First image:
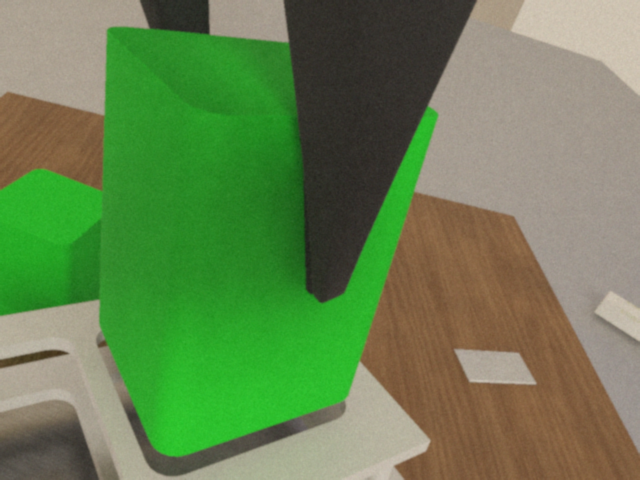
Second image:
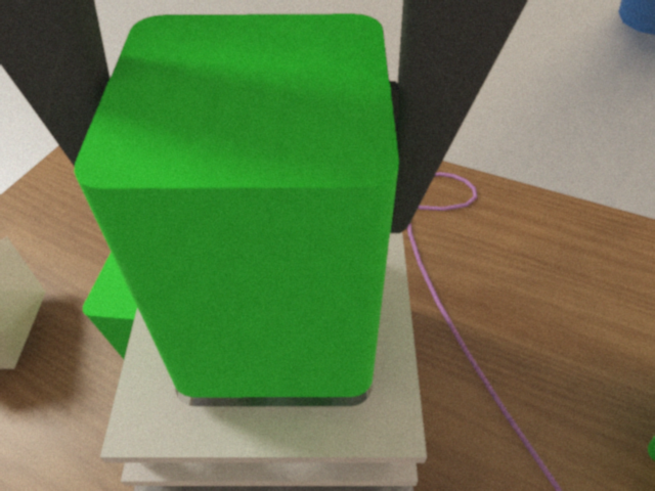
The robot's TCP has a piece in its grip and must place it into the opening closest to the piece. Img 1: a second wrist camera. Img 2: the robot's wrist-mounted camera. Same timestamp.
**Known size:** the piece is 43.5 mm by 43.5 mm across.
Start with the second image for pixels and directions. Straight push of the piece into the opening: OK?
Yes. It's lined up and straight, so slide it straight in.
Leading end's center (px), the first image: (223, 353)
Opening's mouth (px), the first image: (220, 370)
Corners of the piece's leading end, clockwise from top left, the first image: (93, 313), (264, 282), (358, 396), (159, 464)
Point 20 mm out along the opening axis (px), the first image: (231, 297)
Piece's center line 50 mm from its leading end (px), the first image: (259, 139)
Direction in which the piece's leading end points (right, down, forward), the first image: [-0.21, 0.85, 0.48]
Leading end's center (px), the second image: (277, 310)
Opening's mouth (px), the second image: (278, 320)
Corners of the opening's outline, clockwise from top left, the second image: (199, 249), (365, 249), (373, 406), (171, 406)
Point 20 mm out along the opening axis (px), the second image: (271, 270)
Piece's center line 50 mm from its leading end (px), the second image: (255, 149)
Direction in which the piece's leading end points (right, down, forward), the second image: [0.01, 0.64, 0.77]
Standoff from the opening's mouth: 4.5 mm
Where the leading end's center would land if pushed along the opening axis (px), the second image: (278, 321)
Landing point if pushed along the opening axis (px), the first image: (220, 369)
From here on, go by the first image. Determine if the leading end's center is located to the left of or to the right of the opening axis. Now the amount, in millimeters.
Right, 0.1 mm
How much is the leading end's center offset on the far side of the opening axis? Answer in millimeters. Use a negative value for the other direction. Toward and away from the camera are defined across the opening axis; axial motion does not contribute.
+0.3
